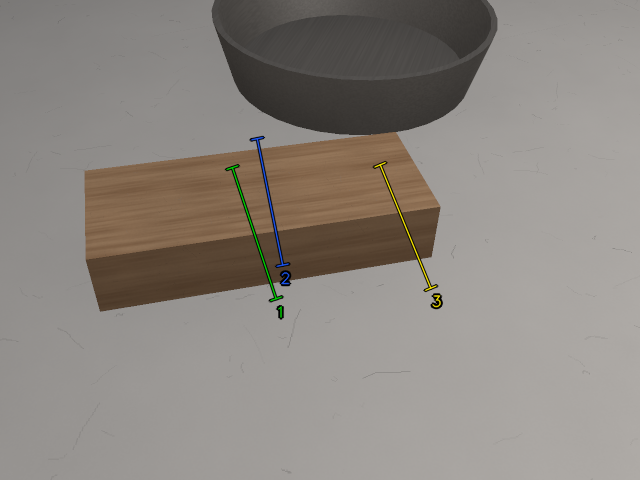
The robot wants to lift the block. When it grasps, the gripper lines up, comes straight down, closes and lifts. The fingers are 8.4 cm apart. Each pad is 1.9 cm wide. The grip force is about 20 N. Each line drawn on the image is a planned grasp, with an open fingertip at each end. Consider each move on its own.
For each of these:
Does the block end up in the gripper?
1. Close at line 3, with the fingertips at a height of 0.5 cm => Yes
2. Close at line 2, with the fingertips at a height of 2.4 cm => Yes
